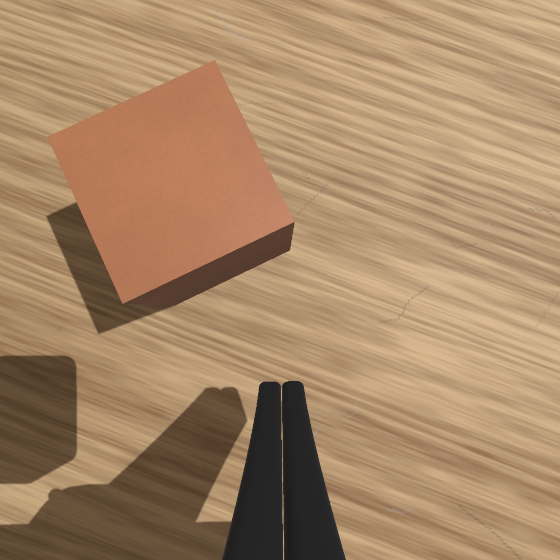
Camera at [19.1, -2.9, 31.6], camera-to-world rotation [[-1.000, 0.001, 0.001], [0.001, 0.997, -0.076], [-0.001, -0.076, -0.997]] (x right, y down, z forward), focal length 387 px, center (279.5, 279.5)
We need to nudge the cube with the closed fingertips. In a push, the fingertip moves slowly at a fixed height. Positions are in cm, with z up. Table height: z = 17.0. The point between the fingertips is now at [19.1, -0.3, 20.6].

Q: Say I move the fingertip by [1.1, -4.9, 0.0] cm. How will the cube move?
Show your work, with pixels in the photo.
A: The push goes from [281, 403] to [243, 229].
In the photo, it goes mostly up.
The center of mass is at [191, 204]. Projected to the push's height, it's at [181, 193].
The push's line passes right of the center of mass.
Pushing up, right of the center of mass, turns it counterclockwise.
Answer: It slides, and turns counterclockwise by about 15° (seen from above).

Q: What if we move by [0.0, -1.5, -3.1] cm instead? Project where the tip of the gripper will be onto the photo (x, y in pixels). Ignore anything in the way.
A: [281, 340]

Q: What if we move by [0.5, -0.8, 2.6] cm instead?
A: [259, 395]

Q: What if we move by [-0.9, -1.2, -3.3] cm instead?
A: [304, 349]

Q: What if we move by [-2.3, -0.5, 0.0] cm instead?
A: [363, 386]

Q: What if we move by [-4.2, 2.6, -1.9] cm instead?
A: [413, 472]
